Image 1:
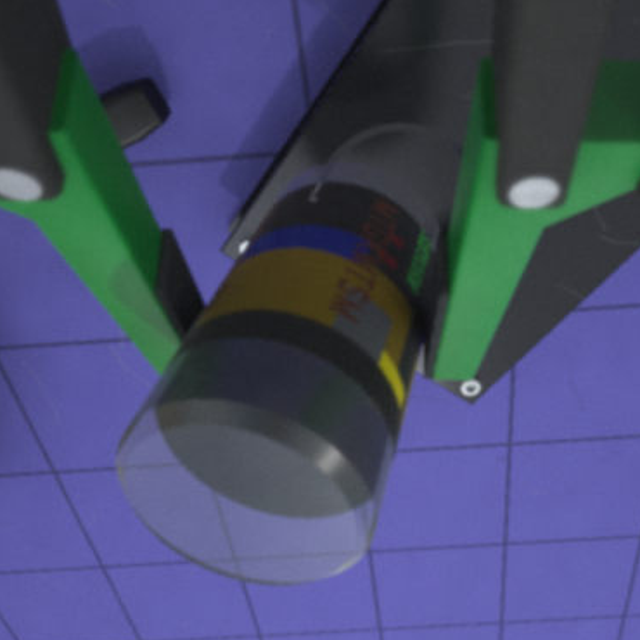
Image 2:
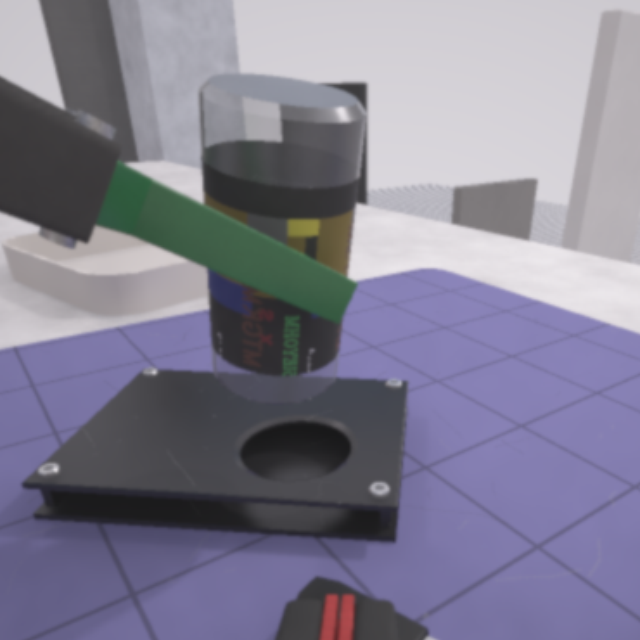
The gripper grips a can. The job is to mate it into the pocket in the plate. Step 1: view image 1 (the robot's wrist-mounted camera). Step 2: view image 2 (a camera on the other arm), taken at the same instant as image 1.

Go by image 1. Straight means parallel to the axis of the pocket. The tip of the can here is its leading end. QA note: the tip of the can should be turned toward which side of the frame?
Left
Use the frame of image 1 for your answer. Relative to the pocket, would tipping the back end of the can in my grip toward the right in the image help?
Yes
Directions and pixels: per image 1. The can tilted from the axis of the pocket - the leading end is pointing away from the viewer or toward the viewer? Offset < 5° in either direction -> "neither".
neither
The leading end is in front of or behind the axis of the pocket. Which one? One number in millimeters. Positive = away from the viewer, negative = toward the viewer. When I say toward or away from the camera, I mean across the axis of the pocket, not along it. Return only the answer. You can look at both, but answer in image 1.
-8.2
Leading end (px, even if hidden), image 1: [357, 242]
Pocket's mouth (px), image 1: [400, 210]
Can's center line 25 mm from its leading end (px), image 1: [325, 316]
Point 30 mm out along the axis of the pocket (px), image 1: [404, 276]
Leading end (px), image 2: [275, 372]
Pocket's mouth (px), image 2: [296, 445]
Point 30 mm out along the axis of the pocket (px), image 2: [289, 359]
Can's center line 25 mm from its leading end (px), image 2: [278, 287]
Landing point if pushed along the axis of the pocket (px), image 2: [284, 466]
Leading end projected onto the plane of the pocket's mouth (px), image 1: [360, 176]
